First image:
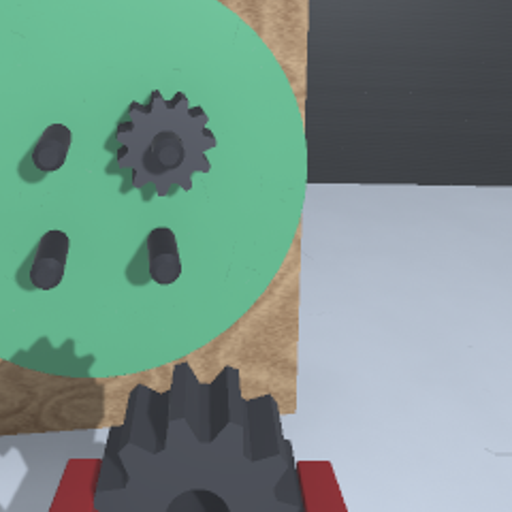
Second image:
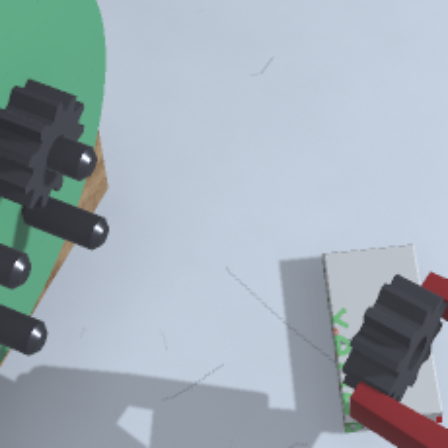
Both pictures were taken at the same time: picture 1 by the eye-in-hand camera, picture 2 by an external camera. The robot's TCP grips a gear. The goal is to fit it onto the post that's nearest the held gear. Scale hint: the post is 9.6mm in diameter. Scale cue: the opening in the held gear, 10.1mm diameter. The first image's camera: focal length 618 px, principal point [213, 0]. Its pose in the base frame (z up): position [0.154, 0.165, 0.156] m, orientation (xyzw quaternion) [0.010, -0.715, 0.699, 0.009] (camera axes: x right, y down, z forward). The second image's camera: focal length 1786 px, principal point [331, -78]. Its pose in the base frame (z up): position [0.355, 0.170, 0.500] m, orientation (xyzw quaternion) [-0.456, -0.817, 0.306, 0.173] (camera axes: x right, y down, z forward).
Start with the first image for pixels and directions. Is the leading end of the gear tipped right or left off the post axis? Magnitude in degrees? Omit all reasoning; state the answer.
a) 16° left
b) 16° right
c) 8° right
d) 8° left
c
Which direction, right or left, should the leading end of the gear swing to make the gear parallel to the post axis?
Left
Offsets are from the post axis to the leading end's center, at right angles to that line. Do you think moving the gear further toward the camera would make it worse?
Yes
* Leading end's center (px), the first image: [198, 452]
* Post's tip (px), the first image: [166, 272]
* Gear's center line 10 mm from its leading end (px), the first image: [198, 501]
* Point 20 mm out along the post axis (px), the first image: [171, 306]
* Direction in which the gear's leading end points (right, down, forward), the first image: [-0.01, -0.02, 1.00]
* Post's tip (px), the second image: [104, 236]
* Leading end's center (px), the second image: [372, 328]
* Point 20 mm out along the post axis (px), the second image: [168, 261]
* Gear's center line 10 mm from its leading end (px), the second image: [405, 346]
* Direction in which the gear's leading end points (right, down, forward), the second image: [-0.86, -0.39, 0.34]
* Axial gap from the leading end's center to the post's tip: 80 mm
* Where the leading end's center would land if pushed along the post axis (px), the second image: [101, 224]
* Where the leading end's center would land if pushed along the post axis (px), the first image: [166, 251]
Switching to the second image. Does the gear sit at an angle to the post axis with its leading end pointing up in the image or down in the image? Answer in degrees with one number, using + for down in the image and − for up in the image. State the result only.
-7
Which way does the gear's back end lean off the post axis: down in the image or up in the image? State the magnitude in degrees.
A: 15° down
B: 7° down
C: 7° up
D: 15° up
B
